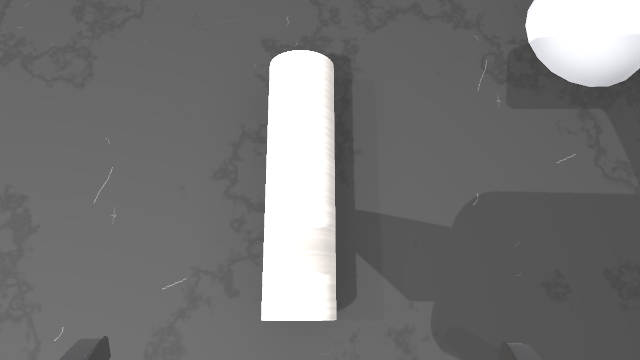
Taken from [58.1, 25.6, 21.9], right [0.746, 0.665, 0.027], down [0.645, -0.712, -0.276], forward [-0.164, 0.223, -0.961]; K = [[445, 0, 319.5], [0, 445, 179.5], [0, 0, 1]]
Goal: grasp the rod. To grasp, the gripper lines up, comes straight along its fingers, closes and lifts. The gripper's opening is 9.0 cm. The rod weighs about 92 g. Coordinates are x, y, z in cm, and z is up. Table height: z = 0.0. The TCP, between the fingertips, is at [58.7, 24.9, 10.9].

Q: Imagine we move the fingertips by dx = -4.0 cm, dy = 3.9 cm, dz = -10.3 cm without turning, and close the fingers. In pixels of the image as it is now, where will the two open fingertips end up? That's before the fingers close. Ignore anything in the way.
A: [207, 207] and [392, 210]

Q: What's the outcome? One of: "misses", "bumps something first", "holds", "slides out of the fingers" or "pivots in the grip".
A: holds
